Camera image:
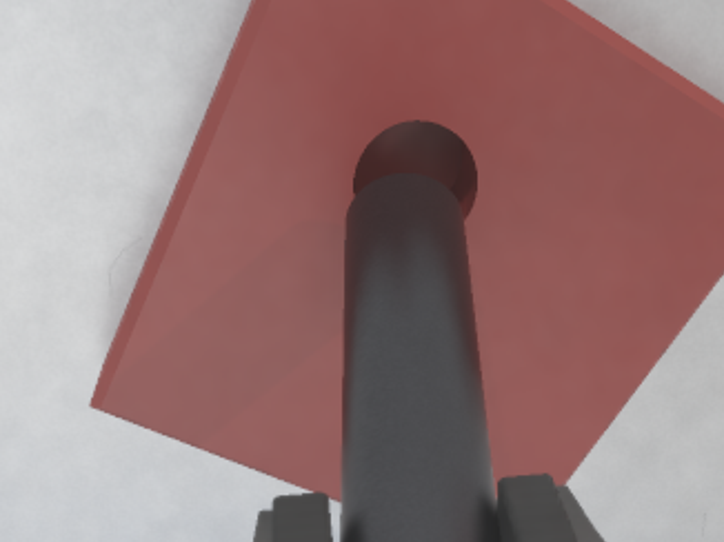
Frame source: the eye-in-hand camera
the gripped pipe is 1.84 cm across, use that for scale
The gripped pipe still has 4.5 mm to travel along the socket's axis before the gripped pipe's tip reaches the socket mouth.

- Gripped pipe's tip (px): (404, 226)
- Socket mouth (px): (415, 186)
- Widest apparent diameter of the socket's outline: 128 px
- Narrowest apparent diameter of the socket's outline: 122 px
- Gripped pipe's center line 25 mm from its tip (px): (409, 334)
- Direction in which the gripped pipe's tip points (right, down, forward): [-0.03, -0.78, 0.62]
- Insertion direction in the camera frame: [-0.10, -0.59, 0.80]
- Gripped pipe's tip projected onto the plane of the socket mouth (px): (401, 216)

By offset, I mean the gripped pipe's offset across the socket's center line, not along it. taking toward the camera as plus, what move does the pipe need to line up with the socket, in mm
+3.8 mm

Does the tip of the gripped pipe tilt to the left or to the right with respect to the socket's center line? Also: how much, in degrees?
9° right

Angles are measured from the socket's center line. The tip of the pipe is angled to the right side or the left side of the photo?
It is angled to the right side.

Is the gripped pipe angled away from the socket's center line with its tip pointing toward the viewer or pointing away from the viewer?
Toward

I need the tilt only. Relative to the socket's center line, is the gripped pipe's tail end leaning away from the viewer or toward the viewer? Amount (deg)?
14° away

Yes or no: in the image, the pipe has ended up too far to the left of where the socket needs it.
Yes

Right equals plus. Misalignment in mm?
-3.6 mm
